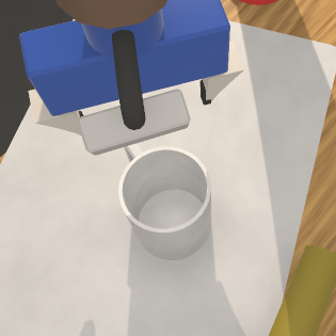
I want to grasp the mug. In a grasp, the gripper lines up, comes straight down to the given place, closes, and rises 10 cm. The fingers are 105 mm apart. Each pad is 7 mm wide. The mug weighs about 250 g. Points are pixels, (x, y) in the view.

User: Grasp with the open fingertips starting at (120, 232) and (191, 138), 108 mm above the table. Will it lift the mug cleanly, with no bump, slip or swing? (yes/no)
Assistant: no
